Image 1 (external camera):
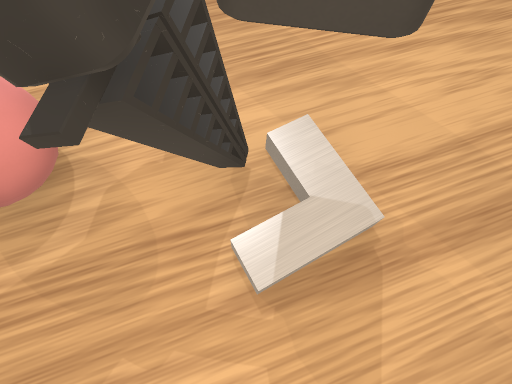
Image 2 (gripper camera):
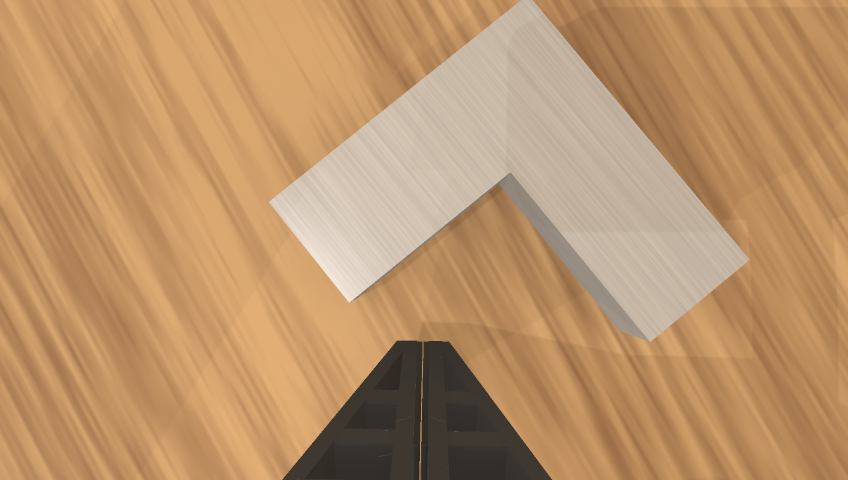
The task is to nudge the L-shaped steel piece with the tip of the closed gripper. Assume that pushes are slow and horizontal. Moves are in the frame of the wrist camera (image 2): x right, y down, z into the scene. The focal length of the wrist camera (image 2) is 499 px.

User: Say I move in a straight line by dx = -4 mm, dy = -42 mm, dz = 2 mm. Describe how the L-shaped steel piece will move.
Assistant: It slides, and turns clockwise by about 30° (seen from above).

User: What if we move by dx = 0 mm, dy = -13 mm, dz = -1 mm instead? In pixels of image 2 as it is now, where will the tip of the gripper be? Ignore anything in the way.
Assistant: [422, 314]

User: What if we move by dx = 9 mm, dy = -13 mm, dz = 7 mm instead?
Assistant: [462, 305]
